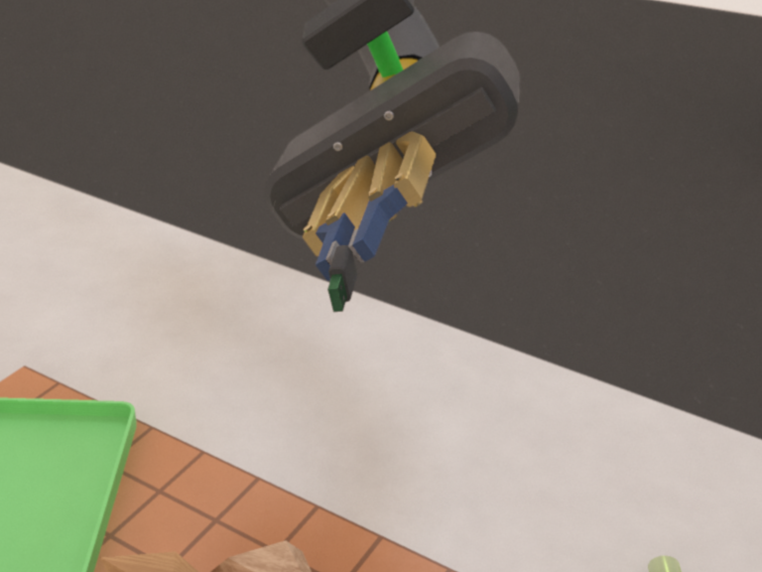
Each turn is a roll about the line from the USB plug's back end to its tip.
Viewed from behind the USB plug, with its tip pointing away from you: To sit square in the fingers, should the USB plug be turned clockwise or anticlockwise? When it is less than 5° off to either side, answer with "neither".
Clockwise

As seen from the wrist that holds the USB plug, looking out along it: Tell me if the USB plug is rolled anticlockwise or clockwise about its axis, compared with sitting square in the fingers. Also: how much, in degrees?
23° anticlockwise

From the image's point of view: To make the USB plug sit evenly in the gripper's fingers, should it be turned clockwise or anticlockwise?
Anticlockwise
